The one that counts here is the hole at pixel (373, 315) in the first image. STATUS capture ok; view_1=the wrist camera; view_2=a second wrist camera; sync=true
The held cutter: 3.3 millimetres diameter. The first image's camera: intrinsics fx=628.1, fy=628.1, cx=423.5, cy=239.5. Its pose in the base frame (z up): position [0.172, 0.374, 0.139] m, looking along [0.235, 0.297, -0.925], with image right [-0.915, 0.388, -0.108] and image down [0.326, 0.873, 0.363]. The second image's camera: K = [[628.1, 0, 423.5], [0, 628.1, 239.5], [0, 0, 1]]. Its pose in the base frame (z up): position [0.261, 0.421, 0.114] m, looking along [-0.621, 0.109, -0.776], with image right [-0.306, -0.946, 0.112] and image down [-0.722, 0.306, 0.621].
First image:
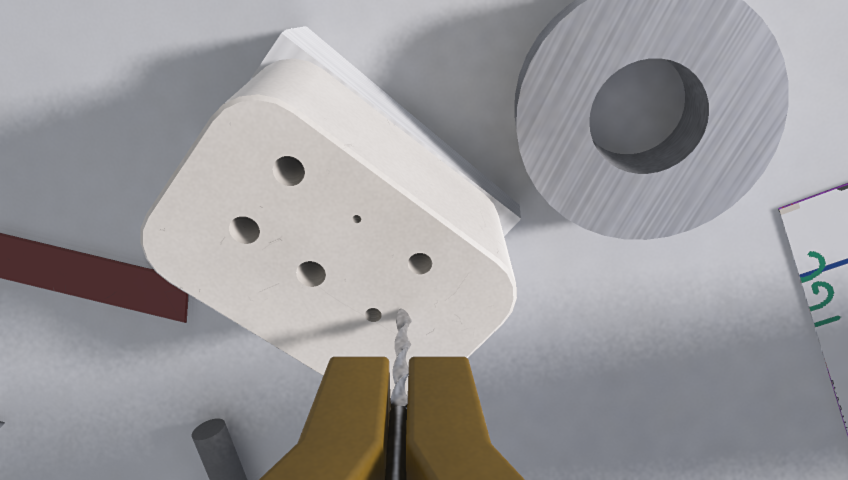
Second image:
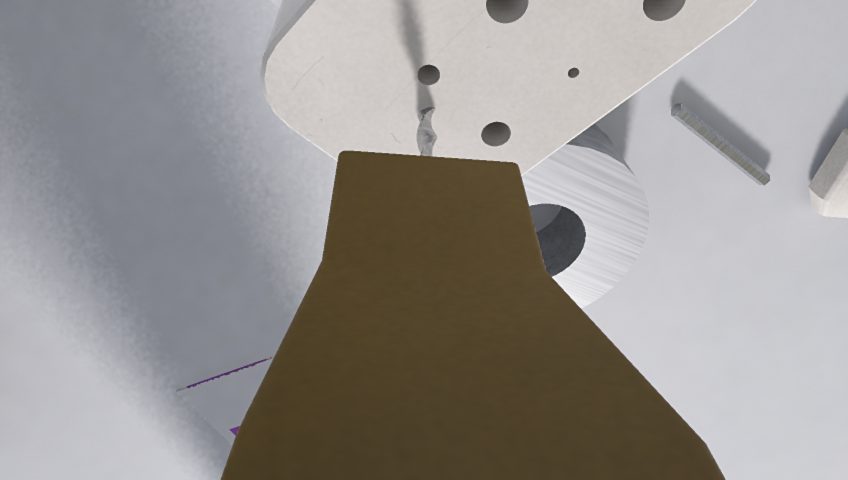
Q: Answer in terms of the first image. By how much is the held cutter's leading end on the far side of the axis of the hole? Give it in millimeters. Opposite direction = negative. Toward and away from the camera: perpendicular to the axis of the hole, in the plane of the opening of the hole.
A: -1.0

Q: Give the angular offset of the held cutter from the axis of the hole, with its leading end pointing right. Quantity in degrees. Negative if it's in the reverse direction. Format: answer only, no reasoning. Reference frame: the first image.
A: 0
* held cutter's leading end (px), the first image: (404,314)
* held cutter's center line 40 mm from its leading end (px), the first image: (397,457)
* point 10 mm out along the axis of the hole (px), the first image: (369,343)
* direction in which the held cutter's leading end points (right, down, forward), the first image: [0.00, -0.45, 0.90]
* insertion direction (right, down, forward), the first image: [0.00, -0.45, 0.90]
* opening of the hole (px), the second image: (428,75)
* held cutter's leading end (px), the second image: (426,112)
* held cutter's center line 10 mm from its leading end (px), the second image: (427,149)
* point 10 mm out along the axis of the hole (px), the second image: (430,110)
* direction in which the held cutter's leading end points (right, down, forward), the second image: [-0.01, -0.70, 0.71]
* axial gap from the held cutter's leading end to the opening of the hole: 0.2 mm
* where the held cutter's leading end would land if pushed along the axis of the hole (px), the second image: (426,111)
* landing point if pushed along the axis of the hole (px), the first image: (404,313)

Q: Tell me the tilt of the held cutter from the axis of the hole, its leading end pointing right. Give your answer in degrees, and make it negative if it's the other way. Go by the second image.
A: 0
